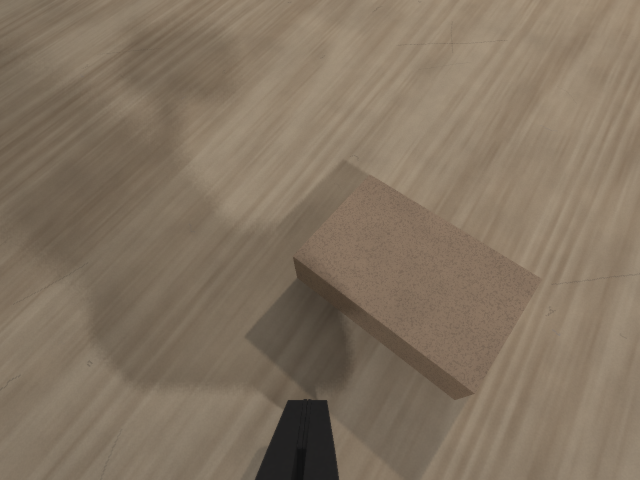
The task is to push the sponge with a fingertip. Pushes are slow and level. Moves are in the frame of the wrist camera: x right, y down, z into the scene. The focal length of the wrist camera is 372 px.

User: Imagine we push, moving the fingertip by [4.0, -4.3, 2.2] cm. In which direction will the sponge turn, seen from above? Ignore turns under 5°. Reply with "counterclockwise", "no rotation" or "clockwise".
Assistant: no rotation

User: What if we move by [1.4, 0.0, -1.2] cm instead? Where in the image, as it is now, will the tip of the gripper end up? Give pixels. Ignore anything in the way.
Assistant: [340, 427]
